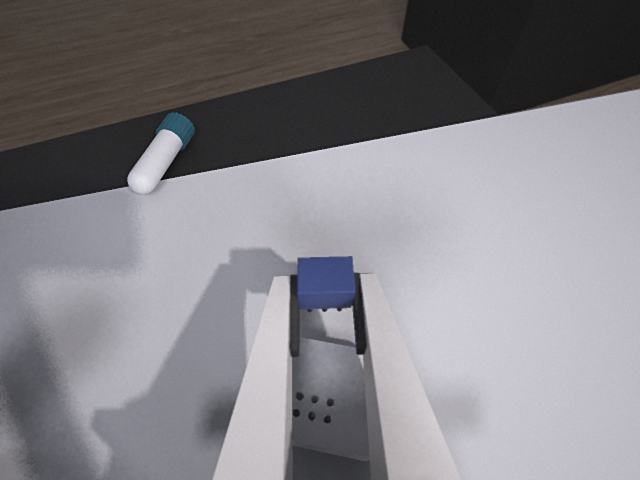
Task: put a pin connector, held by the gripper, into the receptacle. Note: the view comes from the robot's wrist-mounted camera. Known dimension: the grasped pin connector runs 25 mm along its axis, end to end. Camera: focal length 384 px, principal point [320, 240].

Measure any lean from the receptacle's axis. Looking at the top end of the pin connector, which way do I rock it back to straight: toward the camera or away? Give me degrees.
Away from the camera, 6°

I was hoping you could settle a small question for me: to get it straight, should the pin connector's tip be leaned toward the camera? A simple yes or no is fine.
Yes

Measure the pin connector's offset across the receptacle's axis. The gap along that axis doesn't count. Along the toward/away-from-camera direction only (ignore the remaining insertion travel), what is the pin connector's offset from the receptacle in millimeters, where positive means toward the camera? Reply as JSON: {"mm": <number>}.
{"mm": -32}

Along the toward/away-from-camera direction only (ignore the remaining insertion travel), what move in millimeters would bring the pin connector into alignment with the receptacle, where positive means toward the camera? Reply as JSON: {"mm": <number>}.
{"mm": 32}

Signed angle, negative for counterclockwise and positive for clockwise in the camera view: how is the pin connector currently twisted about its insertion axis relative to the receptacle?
-13°

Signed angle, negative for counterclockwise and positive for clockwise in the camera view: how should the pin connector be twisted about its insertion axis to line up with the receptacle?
13°
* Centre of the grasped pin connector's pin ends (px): [324, 301]
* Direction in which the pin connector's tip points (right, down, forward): [-0.01, 0.46, 0.89]

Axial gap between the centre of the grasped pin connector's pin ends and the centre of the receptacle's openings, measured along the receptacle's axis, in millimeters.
Can't tell exactly when looking along the axis: about 3 to 17 mm. A look from the side would help.
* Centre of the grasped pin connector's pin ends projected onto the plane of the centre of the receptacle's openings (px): [324, 312]
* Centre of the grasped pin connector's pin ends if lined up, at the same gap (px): [312, 402]
